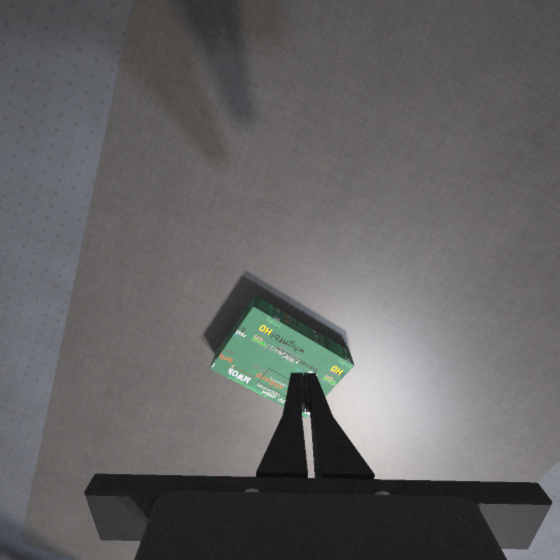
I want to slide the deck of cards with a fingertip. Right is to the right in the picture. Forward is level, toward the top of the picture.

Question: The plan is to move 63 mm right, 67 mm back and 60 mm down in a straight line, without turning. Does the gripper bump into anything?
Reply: No
